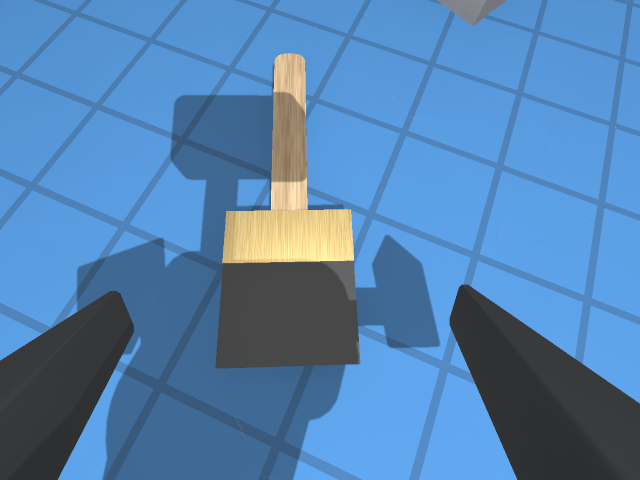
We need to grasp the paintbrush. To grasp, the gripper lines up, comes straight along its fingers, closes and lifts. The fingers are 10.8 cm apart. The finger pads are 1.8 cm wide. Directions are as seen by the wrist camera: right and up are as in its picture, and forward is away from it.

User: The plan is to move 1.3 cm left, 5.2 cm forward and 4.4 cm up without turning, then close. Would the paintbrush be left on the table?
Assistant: No.
